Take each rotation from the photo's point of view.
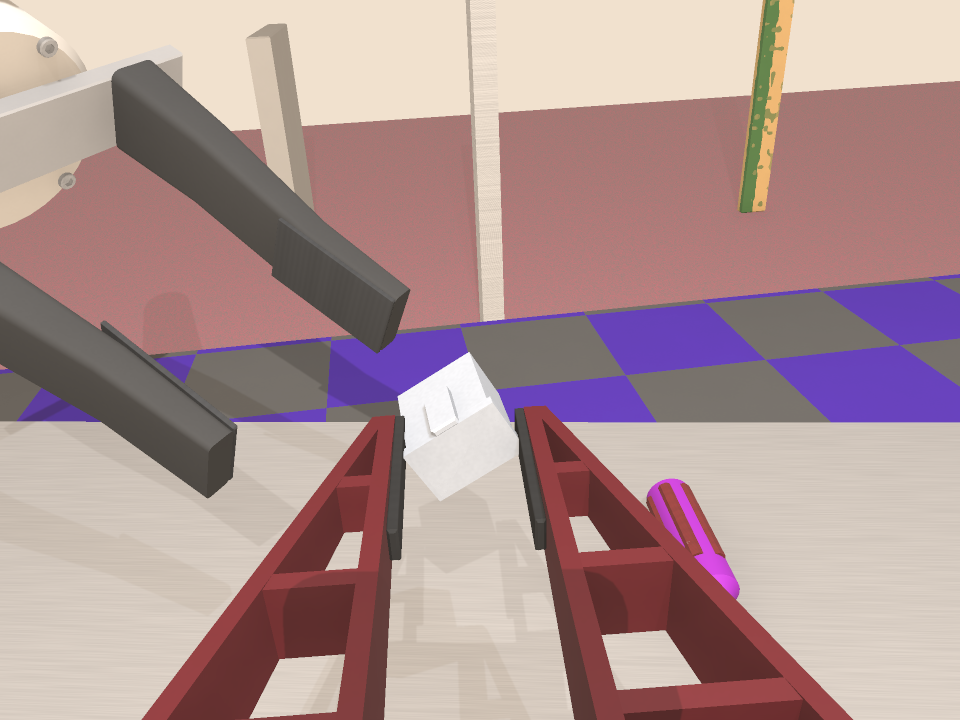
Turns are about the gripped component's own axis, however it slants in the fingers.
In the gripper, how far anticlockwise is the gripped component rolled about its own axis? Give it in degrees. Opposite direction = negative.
+28
